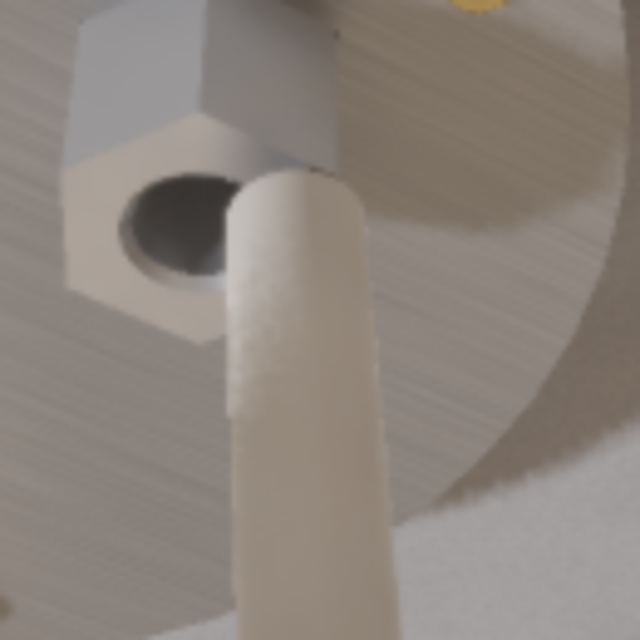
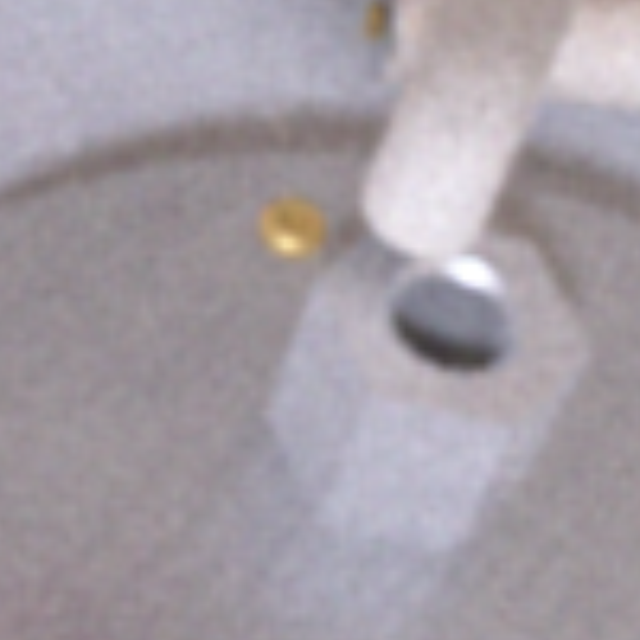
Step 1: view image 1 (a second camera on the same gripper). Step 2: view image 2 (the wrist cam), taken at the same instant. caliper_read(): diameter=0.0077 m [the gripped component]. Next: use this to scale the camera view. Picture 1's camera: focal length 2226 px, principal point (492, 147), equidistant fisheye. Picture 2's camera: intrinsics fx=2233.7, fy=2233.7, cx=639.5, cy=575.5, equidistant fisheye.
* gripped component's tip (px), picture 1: (295, 222)
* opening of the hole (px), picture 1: (199, 233)
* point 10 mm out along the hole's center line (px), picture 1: (193, 358)
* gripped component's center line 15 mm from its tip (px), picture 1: (306, 420)
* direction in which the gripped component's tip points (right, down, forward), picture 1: [-0.10, -0.64, 0.76]
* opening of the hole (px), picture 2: (455, 315)
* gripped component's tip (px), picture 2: (422, 211)
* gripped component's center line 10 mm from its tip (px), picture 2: (468, 98)
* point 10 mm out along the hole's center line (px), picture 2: (503, 210)
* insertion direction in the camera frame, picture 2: [-0.35, 0.53, 0.77]
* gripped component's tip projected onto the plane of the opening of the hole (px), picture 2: (410, 238)
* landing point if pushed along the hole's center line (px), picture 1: (295, 191)

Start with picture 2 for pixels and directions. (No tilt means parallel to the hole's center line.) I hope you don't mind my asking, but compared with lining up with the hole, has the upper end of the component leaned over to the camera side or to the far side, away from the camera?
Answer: Far side

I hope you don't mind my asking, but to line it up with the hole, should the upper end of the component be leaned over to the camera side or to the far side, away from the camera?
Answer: Camera side

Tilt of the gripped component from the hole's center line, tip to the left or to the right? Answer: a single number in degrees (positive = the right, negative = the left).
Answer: +1

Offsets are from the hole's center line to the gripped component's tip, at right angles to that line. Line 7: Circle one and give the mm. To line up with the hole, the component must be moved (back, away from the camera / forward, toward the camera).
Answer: Forward, toward the camera, 5 mm

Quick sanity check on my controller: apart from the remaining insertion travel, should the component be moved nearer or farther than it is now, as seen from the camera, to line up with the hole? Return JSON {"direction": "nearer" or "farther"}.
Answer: {"direction": "nearer"}

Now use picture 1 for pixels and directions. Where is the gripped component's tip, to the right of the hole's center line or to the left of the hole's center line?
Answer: right
